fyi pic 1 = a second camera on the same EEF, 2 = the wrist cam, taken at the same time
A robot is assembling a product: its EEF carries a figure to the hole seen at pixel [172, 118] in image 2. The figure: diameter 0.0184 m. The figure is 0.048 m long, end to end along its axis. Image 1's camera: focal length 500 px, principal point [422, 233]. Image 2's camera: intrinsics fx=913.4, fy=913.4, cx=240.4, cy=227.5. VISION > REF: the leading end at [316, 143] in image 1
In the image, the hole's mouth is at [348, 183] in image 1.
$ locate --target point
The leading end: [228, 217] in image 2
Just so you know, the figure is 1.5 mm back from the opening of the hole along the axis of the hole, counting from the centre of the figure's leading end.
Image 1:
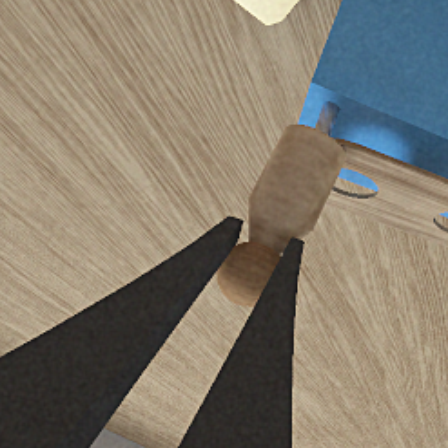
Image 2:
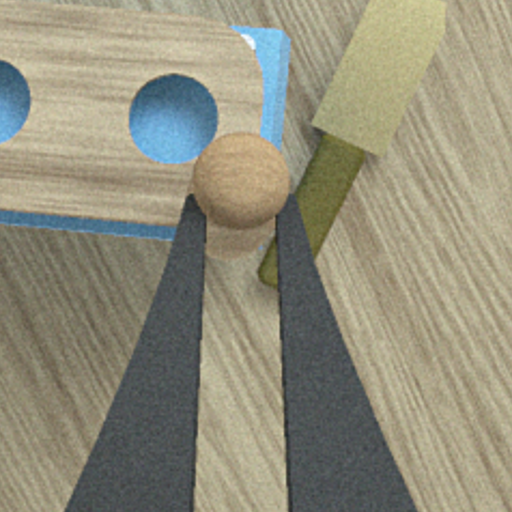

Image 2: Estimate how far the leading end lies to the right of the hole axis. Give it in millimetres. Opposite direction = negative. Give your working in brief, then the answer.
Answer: Leading end at [228, 217], hole at [172, 118]
Gap along the axis ≈ 1.5 mm
Pushed straight in, it lands at [229, 218]
Its miss has a component of 56.5 px right
Scale that way ≈ 4.64 px/mm
Offset = 56.5 / 4.64 = 12.2 mm
=> 12.2
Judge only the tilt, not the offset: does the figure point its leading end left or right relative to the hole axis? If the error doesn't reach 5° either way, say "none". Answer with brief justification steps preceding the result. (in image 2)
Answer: Leading end at [228, 217]
30 mm back along its center line: [237, 191]
If it were straight, that would be at [218, 203]
The difference has a component of 19.3 px right
At about 5.57 px/mm, that's 19.3 / 5.57 = 3.5 mm
Its tail end leans asin(3.5 / 30) = 7° that way, so its leading end points left
=> left
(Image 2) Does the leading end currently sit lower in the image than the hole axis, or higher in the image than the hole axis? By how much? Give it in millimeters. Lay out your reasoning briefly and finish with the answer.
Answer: Leading end at [228, 217], hole at [172, 118]
Gap along the axis ≈ 1.5 mm
Pushed straight in, it lands at [229, 218]
Its miss has a component of 100.2 px toward the bottom of the picture
Scale that way ≈ 4.62 px/mm
Offset = 100.2 / 4.62 = 21.7 mm
=> 21.7 mm lower
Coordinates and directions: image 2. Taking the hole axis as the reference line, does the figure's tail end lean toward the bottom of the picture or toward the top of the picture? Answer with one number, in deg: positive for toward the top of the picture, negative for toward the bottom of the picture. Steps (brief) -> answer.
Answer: Leading end at [228, 217]
30 mm back along its center line: [237, 191]
If it were straight, that would be at [218, 203]
The difference has a component of 11.4 px toward the top of the picture
At about 5.55 px/mm, that's 11.4 / 5.55 = 2.1 mm
Its tail end leans asin(2.1 / 30) = 4° that way, so its leading end points toward the bottom of the picture
=> 4
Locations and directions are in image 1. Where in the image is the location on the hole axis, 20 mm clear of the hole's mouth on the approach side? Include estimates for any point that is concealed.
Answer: [331, 239]
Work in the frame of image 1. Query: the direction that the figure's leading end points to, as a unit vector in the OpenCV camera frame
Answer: [0.33, -0.88, 0.33]
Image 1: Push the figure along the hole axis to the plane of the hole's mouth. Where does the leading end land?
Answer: [317, 139]
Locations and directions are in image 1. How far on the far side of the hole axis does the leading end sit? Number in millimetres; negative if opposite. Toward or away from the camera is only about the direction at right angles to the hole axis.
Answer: -21.4
